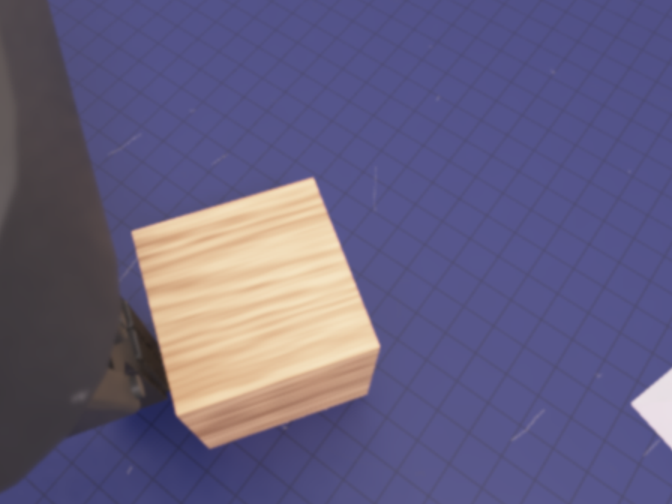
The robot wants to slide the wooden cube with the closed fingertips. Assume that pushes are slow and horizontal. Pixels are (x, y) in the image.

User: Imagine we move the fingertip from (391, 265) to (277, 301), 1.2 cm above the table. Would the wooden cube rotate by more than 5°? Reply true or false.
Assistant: true
